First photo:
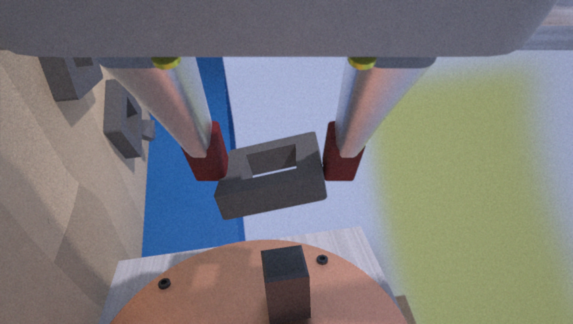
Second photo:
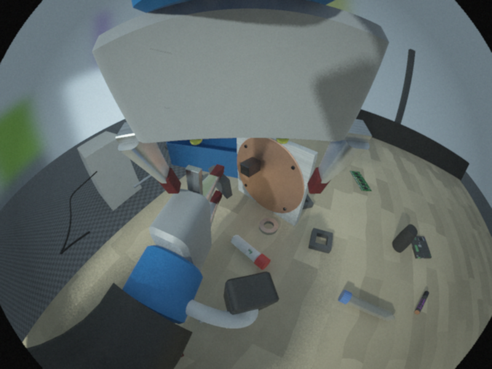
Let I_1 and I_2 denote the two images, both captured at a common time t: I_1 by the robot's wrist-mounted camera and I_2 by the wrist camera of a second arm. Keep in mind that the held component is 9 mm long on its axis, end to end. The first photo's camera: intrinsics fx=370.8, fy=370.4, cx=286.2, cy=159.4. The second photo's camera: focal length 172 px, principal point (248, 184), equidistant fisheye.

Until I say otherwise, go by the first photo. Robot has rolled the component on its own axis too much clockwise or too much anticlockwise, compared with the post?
clockwise

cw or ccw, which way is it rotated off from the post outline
cw

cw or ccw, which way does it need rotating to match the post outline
ccw

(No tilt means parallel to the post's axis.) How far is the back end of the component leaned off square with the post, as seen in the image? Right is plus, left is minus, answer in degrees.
-11°

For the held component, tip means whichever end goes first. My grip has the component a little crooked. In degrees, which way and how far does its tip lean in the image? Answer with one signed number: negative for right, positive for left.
-11°

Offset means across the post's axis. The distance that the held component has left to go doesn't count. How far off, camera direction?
4 mm too far from the camera.

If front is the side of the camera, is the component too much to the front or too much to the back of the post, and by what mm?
Too much to the back, 4 mm.

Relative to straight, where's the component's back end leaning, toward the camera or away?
It's leaning away from the camera.
